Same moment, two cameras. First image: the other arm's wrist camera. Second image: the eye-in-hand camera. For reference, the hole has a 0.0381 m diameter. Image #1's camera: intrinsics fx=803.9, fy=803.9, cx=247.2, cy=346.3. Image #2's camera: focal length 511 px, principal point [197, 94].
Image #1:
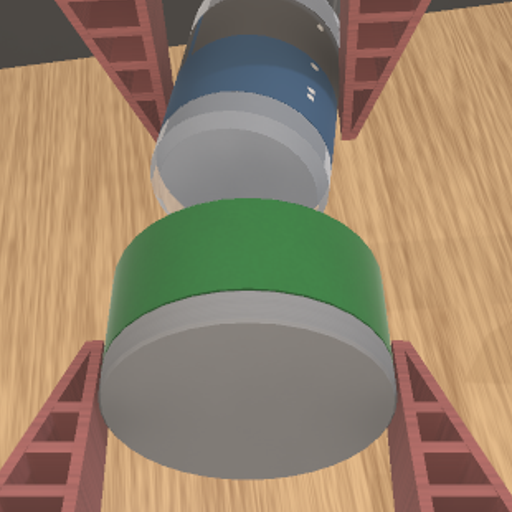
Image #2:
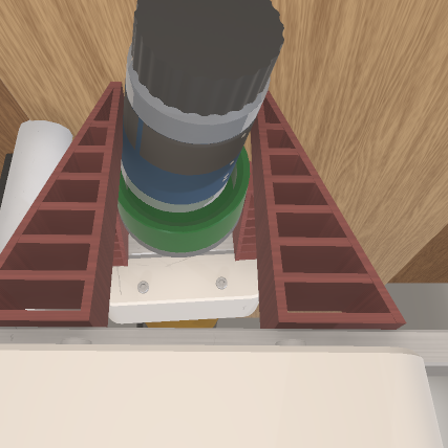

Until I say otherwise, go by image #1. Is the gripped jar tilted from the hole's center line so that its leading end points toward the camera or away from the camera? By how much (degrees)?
toward, 1 deg
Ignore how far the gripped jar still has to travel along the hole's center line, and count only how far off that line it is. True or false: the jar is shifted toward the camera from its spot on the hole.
True
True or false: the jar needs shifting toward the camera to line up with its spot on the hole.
False
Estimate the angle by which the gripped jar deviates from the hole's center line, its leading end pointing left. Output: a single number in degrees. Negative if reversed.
7
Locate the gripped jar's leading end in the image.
[237, 194]
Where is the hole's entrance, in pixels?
[247, 295]
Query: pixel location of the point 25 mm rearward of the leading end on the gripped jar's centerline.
[254, 108]
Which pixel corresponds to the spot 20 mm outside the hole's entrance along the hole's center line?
[247, 214]
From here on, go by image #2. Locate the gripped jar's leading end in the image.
[175, 163]
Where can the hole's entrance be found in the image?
[180, 165]
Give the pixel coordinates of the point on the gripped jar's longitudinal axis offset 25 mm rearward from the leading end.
[186, 117]
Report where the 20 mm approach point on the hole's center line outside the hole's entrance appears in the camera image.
[180, 134]
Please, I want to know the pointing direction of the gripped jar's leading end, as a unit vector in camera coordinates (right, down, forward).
[-0.15, 0.59, 0.79]
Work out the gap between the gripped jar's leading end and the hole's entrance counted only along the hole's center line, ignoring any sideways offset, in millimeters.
16.8 mm
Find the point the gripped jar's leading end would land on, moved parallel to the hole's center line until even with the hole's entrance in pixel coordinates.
[175, 188]
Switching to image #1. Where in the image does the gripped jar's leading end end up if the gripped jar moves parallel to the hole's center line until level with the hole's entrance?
[236, 263]
